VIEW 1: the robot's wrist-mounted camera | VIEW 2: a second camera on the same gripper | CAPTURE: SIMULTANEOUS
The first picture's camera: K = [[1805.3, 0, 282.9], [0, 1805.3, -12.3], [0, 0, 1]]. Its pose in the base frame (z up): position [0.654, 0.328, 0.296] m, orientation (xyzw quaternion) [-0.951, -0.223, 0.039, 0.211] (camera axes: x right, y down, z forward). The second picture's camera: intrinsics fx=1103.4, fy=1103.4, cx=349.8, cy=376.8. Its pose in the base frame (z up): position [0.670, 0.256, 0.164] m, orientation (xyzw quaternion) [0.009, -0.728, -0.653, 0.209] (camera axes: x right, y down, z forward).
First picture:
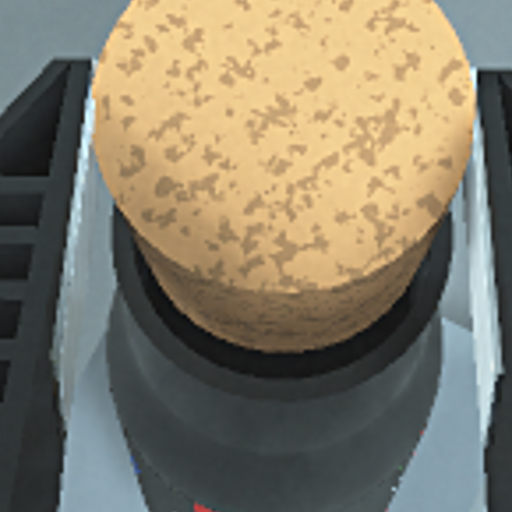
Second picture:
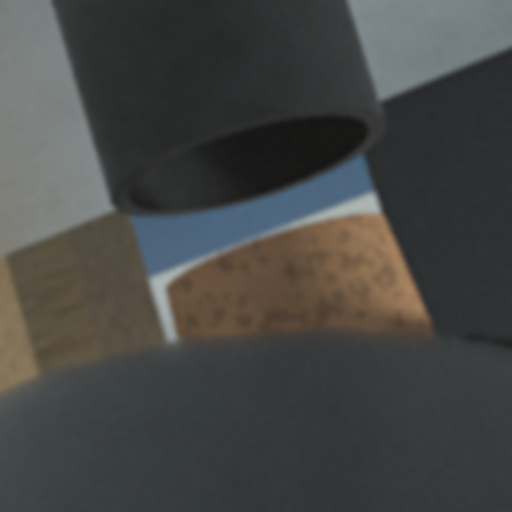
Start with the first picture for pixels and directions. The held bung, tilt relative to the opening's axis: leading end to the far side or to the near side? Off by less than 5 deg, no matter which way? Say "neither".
neither
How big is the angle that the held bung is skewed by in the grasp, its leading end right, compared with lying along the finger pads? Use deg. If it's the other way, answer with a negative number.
1
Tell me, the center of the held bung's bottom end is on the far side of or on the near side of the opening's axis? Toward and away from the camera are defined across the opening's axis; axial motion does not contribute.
Near side
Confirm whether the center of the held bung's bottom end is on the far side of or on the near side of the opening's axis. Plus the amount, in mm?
Near side, 1.4 mm
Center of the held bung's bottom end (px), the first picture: (284, 209)
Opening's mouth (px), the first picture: (282, 230)
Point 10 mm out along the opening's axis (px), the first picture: (284, 197)
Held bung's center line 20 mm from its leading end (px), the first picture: (283, 128)
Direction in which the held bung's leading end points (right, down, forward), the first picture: [0.01, 0.43, 0.90]
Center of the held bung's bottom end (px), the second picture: (275, 255)
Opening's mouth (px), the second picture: (250, 166)
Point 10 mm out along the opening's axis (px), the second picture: (275, 249)
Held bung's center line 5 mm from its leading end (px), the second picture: (289, 297)
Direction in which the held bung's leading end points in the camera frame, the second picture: [-0.32, -0.95, 0.05]
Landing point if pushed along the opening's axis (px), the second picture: (247, 164)
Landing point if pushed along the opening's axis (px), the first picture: (281, 244)
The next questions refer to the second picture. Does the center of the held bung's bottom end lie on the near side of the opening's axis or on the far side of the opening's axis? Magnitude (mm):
Near side, 1.4 mm
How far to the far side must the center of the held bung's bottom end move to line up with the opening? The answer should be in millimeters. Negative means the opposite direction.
1.4
